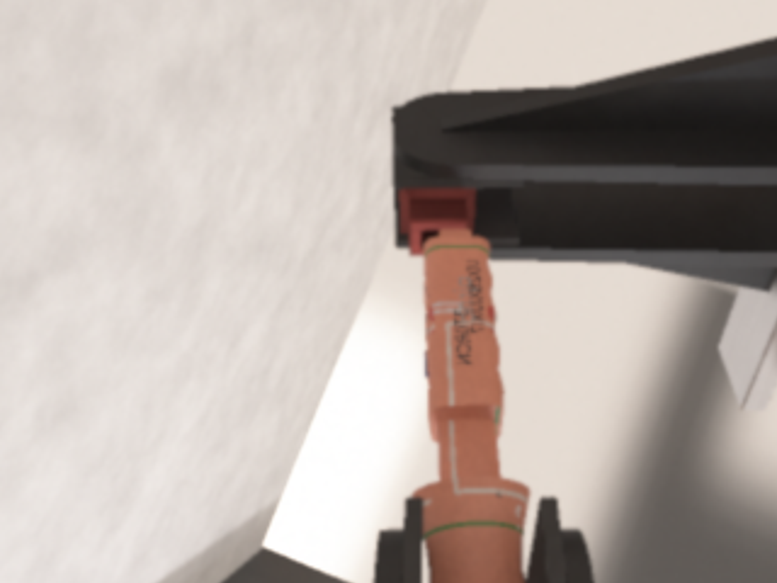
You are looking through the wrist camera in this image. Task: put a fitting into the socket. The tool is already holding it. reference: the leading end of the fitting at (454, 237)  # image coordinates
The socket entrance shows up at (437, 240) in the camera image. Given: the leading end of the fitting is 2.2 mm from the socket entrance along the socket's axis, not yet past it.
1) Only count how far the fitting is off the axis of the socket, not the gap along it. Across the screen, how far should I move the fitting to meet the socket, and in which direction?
2.5 mm to the left
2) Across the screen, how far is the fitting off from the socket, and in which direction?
2.5 mm to the right
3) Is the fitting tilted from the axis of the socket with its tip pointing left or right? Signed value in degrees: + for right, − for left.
-1
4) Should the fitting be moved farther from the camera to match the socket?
Yes
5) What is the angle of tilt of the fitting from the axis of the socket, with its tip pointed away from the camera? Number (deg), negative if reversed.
-2
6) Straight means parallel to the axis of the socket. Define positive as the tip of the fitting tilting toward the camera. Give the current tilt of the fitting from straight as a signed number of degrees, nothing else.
2
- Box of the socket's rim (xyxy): [420, 230, 455, 250]
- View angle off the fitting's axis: 44°
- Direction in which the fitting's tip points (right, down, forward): [-0.08, -0.71, 0.70]
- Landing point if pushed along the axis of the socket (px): (454, 227)
